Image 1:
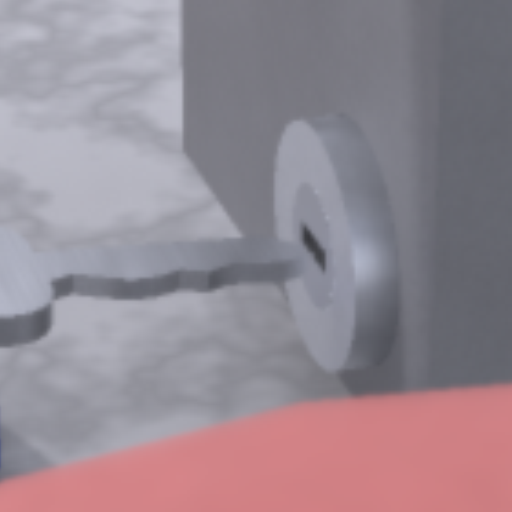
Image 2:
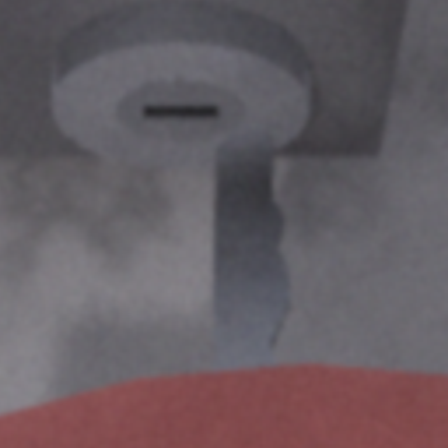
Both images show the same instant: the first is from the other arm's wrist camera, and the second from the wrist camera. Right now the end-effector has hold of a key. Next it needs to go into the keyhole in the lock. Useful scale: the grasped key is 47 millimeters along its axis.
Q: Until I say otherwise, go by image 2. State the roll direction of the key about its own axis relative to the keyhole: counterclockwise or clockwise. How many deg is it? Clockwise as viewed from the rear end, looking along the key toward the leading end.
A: 0 deg
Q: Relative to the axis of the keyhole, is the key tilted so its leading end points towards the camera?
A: No
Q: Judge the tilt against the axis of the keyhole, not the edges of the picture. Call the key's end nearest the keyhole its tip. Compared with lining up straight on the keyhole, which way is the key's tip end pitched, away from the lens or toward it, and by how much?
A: Away from the lens, 4°
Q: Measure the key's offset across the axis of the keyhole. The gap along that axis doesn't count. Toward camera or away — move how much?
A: 2.6 mm away from the camera.
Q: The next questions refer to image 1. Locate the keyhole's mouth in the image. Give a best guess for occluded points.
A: [313, 246]
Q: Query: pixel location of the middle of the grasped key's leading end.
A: [303, 259]
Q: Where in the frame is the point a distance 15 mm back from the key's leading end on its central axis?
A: [160, 270]
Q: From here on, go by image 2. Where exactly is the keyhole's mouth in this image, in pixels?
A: [180, 111]
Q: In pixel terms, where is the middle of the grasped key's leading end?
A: [251, 129]
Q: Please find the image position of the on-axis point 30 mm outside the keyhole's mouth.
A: [177, 389]
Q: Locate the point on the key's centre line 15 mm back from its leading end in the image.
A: [252, 262]
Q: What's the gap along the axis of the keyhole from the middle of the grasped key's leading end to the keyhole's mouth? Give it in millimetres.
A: 3.5 mm
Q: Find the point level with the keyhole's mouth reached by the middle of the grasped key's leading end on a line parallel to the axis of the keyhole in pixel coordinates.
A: [251, 98]
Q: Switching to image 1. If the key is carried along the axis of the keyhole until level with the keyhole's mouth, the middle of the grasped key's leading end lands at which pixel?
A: [336, 254]
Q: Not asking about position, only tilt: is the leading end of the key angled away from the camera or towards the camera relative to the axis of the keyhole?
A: Away
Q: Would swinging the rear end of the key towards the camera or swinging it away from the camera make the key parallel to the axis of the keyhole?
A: Away
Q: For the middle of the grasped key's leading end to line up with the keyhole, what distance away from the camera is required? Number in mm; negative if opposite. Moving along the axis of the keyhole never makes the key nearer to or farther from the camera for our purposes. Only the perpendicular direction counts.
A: +7.6
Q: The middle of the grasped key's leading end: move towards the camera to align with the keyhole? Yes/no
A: No
